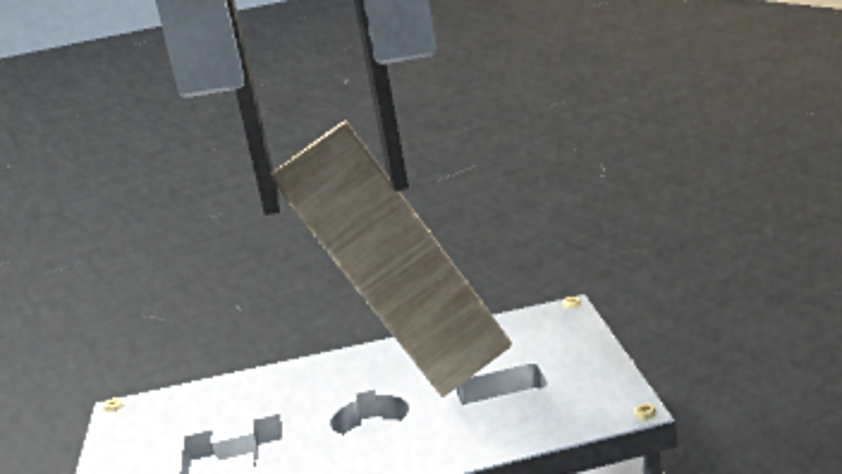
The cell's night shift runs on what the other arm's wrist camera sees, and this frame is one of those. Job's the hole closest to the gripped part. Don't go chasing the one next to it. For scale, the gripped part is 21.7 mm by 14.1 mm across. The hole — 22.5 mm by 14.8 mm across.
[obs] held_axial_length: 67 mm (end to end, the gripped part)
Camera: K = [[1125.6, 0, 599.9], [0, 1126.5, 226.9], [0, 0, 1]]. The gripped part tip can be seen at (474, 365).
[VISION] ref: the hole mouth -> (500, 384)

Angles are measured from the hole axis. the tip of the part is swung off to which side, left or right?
right
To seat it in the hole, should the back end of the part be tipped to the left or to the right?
right
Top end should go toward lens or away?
toward
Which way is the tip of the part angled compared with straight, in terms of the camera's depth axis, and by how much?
Toward the camera, 10.0°
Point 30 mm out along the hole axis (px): (483, 277)
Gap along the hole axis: 8.8 mm
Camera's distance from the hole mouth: 29.2 cm
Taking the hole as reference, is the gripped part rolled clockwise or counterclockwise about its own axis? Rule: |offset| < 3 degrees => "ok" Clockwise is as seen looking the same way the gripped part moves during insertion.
ok
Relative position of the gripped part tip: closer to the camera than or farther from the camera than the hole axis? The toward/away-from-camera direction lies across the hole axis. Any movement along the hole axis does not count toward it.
Closer
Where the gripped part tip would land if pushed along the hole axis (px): (480, 396)
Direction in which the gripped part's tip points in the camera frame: [0.56, 0.80, 0.23]
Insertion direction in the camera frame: [0.11, 0.93, 0.36]
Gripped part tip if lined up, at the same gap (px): (495, 353)
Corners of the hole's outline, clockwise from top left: (452, 381), (536, 361), (549, 386), (462, 407)
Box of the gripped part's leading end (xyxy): [437, 333, 513, 399]
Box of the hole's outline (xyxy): [452, 361, 549, 407]
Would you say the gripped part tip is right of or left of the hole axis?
Left
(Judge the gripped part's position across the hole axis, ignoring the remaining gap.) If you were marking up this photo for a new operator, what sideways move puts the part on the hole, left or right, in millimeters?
Right, 5.6 mm
